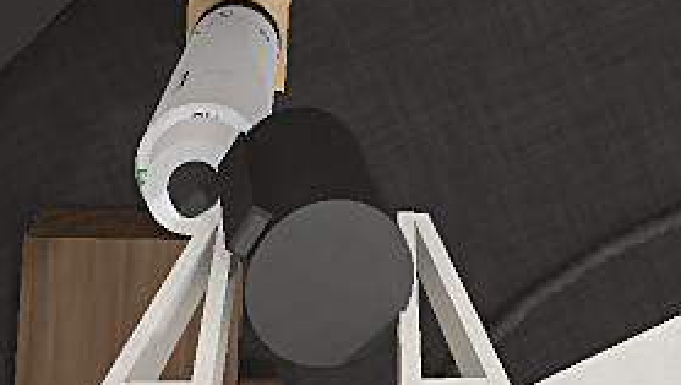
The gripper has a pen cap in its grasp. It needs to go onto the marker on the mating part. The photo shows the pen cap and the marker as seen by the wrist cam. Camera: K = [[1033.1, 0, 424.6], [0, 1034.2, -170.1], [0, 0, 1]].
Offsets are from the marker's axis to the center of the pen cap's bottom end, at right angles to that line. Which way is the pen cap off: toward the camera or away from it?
Toward the camera, 6.1 mm.
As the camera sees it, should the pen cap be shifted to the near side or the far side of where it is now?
the far side
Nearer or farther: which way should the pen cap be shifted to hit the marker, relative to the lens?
Farther
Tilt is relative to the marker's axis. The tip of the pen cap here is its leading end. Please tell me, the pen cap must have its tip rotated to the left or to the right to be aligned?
To the right.
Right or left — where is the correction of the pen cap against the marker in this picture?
Left
